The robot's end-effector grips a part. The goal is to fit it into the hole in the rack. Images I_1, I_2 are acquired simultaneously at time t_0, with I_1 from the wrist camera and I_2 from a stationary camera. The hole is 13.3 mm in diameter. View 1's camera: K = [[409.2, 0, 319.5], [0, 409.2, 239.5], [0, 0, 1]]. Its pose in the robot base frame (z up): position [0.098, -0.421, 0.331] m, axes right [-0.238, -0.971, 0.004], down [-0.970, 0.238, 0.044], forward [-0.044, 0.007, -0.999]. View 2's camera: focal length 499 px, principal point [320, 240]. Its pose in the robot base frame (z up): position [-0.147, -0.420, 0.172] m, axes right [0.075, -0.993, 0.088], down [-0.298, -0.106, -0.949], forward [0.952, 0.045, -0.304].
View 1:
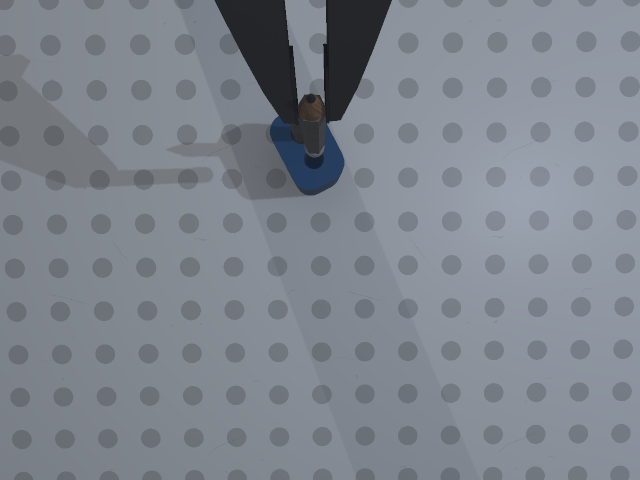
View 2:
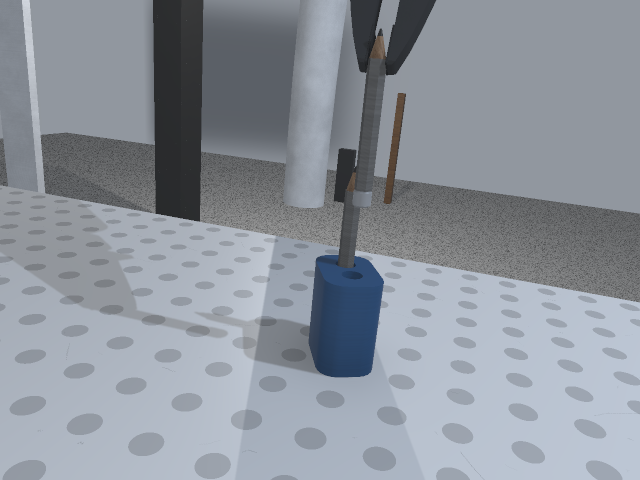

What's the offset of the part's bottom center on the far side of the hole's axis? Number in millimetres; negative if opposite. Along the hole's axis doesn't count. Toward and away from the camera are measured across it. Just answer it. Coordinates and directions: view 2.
-1

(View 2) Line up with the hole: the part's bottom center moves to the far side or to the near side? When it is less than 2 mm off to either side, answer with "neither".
neither
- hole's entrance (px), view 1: [313, 158]
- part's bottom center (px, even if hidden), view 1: [314, 147]
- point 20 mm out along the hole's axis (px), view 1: [313, 153]
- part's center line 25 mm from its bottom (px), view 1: [313, 139]
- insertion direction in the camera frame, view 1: [0.00, -0.04, 1.00]
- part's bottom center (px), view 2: [361, 206]
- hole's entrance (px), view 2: [352, 275]
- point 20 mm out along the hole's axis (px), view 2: [355, 244]
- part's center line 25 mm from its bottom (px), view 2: [366, 163]
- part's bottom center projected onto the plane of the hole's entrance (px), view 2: [353, 275]
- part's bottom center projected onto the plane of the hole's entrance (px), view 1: [315, 159]
